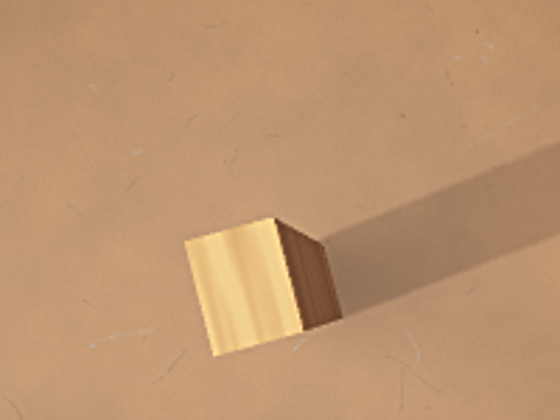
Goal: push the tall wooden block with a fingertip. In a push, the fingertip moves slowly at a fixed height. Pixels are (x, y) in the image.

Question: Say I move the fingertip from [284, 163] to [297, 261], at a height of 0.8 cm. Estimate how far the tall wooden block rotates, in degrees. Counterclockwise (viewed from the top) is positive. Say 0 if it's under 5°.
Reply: 0
